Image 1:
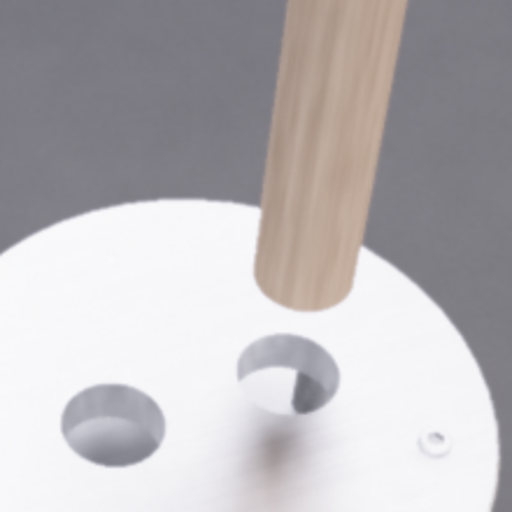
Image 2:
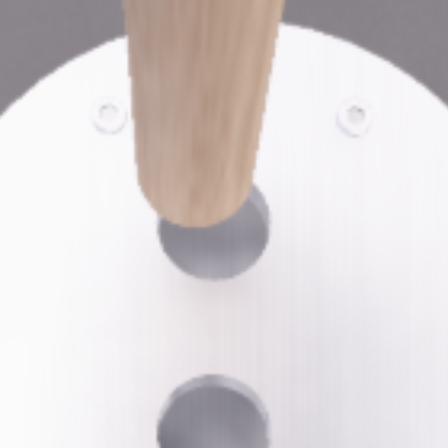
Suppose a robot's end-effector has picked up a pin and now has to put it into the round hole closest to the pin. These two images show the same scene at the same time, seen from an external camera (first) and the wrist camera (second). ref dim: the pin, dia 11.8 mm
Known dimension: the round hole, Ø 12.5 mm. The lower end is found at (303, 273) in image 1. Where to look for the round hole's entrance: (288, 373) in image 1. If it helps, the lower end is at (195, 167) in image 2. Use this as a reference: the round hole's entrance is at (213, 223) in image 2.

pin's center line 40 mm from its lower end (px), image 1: (344, 19)
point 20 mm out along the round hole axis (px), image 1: (306, 262)
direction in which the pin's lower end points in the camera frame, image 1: [0.01, 0.70, 0.72]
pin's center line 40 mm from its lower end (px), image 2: (202, 4)
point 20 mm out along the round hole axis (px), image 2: (217, 165)
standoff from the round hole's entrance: 15.3 mm
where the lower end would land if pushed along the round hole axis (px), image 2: (193, 211)
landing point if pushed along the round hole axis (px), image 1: (289, 357)
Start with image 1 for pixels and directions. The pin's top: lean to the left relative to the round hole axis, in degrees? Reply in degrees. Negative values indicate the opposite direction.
0
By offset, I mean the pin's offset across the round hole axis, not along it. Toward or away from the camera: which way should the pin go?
Toward the camera
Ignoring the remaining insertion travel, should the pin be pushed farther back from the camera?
No.
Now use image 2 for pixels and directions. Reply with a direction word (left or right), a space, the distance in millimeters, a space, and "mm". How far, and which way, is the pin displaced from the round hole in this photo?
left 2.2 mm
